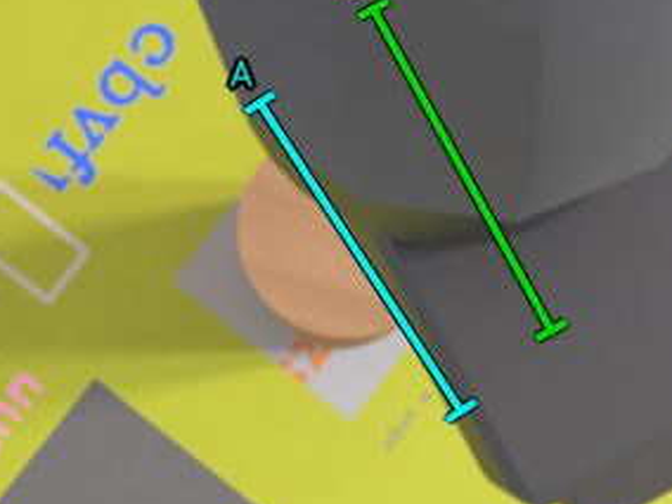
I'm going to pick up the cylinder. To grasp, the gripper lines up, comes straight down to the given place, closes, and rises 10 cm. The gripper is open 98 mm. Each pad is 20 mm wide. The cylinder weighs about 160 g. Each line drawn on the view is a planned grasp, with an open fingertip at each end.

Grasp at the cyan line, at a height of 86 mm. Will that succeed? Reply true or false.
true
